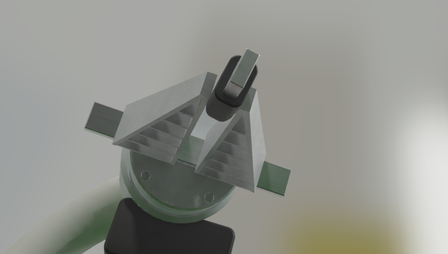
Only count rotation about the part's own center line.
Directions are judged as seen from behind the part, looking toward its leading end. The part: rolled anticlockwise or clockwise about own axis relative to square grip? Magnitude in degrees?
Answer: Anticlockwise, 8 degrees
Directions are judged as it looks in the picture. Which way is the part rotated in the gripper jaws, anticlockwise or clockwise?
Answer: Clockwise
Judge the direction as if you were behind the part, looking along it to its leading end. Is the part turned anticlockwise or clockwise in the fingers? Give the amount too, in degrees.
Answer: Anticlockwise, 8 degrees
